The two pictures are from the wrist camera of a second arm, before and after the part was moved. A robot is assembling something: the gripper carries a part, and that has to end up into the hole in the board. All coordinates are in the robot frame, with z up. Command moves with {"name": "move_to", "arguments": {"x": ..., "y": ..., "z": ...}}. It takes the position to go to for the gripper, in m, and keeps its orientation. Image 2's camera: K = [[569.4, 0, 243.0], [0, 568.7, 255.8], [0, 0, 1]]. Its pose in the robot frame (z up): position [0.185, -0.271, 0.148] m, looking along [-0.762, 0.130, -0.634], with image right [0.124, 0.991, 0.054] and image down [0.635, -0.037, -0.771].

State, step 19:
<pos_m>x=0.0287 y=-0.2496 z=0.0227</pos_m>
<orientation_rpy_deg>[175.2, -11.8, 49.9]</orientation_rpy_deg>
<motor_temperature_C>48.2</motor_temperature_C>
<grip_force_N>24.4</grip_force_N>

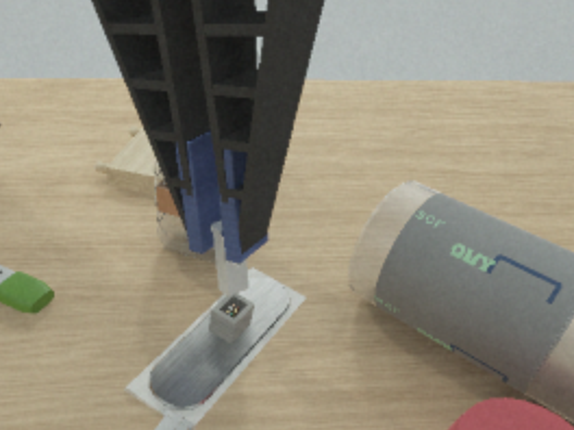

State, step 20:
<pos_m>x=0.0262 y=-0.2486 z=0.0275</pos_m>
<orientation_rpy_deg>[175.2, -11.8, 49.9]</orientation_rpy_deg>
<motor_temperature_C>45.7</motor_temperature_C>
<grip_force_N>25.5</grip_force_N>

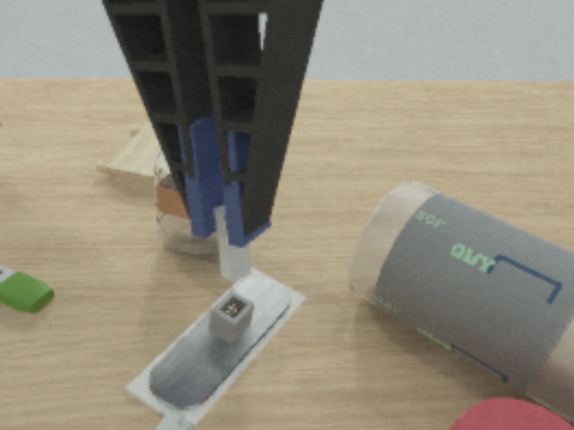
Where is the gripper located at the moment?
x=0.0262 y=-0.2486 z=0.0275
